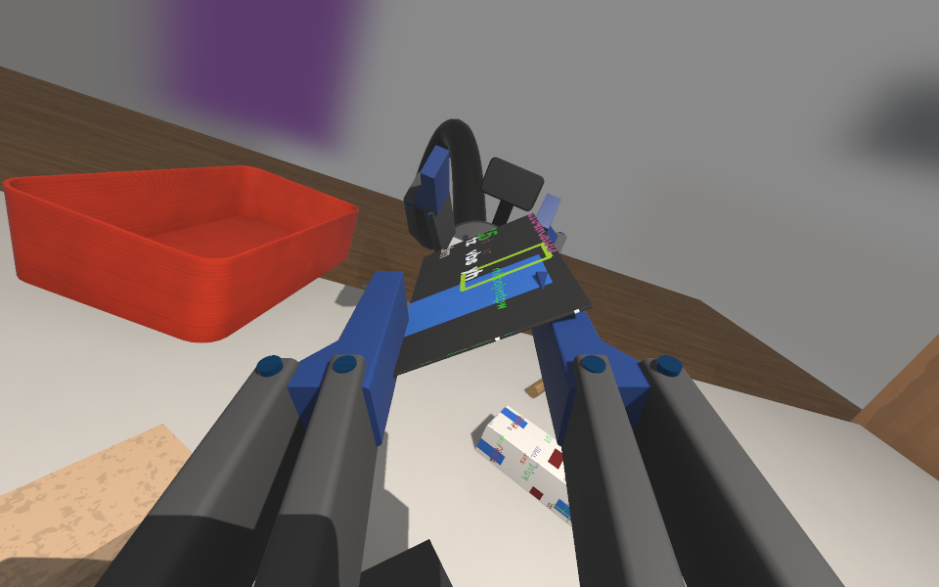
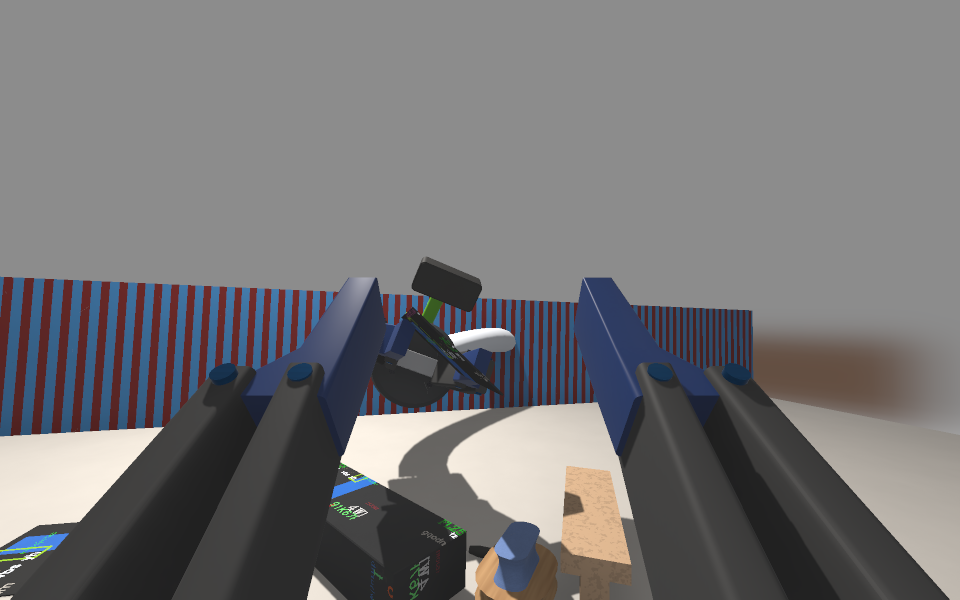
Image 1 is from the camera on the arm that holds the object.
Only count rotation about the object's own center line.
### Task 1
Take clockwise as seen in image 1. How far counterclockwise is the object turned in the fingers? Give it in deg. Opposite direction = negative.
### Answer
+22.8
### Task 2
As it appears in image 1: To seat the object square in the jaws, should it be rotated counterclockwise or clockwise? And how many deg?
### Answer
clockwise, 22.8°
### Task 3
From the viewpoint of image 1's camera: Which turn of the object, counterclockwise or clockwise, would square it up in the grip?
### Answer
clockwise
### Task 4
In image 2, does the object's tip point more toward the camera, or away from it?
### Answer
toward
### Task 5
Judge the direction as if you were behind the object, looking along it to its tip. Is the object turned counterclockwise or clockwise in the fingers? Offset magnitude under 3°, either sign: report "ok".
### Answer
counterclockwise
